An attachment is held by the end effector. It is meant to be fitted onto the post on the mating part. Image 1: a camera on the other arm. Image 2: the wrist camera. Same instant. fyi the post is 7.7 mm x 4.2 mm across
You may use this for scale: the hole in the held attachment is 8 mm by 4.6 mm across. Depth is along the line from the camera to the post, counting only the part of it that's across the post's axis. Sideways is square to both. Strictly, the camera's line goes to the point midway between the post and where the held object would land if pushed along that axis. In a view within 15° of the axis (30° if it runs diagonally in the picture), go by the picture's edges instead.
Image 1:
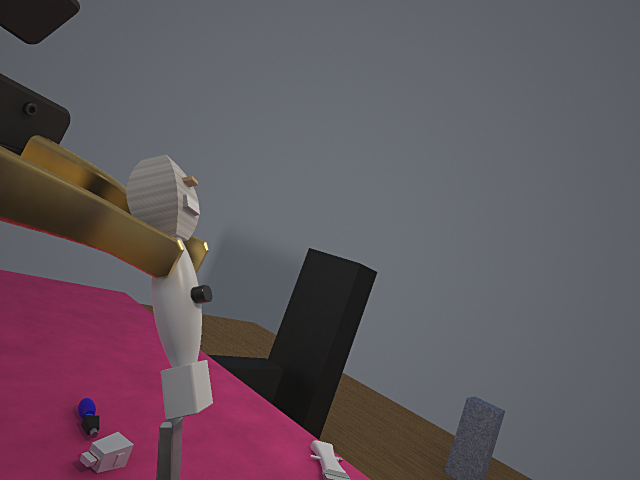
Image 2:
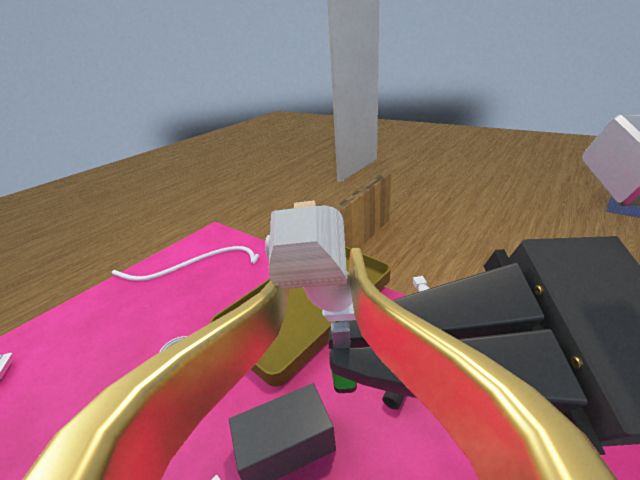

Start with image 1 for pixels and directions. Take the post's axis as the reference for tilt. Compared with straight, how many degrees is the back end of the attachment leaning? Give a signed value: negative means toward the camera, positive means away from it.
+10°

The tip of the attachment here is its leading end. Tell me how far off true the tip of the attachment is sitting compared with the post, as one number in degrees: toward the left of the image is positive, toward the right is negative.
-9°

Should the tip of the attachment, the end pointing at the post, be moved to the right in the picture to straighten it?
No

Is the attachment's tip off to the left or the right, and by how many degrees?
The right, 9°

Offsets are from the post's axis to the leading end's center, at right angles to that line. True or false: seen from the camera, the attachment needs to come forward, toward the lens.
False

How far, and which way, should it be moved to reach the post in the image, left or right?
5.0 mm left

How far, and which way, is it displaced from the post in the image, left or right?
5.0 mm right

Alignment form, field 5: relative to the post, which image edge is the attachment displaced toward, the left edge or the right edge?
Right edge
